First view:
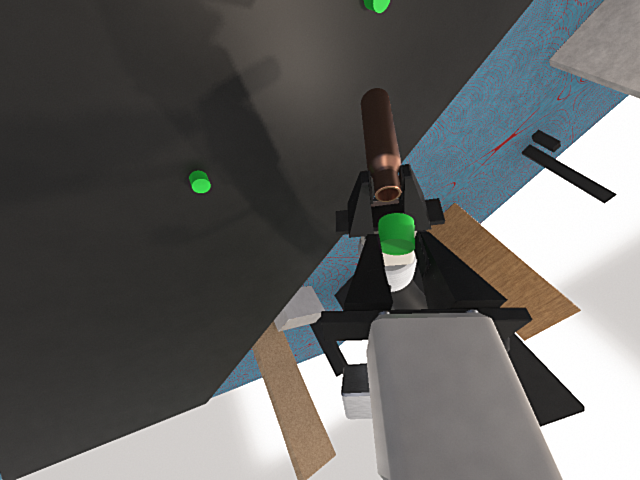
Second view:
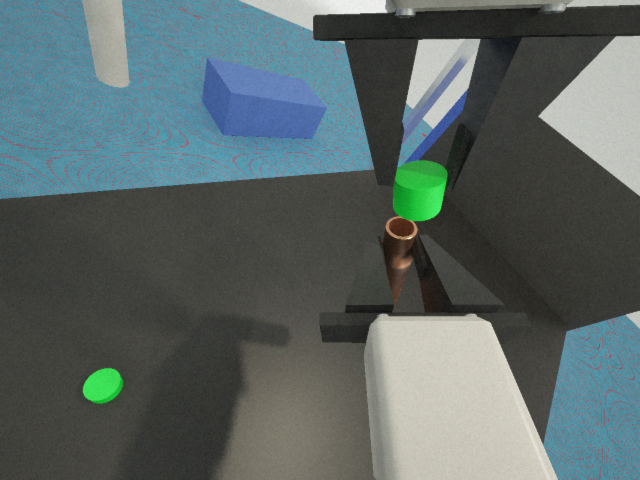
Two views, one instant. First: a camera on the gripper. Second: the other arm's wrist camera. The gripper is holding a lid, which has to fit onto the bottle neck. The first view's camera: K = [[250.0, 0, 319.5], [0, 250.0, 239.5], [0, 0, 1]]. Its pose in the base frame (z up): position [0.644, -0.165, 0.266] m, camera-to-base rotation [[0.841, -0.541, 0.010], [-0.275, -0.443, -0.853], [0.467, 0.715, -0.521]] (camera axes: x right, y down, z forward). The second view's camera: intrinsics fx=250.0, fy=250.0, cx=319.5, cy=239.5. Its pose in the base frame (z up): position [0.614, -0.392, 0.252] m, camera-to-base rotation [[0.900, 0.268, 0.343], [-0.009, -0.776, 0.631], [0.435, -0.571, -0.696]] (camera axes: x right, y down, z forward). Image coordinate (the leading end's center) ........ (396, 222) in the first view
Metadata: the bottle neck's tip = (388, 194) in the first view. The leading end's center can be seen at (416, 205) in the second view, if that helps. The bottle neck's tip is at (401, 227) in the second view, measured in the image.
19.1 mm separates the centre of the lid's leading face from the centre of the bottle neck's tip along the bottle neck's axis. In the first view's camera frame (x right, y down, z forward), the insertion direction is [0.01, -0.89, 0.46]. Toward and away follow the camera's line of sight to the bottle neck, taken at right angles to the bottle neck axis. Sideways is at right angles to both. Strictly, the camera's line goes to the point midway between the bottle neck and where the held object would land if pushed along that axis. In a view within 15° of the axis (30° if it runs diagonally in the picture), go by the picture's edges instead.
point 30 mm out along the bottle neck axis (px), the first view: (393, 235)
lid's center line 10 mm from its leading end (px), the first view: (396, 236)
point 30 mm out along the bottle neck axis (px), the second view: (413, 182)
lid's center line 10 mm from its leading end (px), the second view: (418, 188)
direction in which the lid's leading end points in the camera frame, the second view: [0.19, 0.66, 0.73]
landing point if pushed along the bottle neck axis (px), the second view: (407, 232)
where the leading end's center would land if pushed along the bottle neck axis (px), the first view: (392, 197)
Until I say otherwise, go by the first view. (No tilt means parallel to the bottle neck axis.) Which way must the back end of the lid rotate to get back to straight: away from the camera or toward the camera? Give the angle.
Away from the camera, 3°
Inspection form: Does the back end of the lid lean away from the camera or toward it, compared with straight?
The back end leans 3° toward the camera.
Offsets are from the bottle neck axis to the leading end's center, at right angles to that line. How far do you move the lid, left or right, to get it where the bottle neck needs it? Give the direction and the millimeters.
2.4 mm left
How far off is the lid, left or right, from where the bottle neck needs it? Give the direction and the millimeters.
2.4 mm right
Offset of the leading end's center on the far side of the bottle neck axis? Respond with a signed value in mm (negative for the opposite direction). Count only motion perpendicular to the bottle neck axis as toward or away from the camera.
4.0
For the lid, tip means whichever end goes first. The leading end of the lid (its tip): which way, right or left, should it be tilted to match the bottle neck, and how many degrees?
Left, 7°
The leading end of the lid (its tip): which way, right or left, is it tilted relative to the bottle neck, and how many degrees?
Right, 7°
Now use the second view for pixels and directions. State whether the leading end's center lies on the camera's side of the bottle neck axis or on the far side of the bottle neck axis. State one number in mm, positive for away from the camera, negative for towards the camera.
-2.5
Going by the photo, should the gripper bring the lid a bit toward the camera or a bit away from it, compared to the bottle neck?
A bit away from the camera, 2.5 mm.
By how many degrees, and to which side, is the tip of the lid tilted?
8° to the right
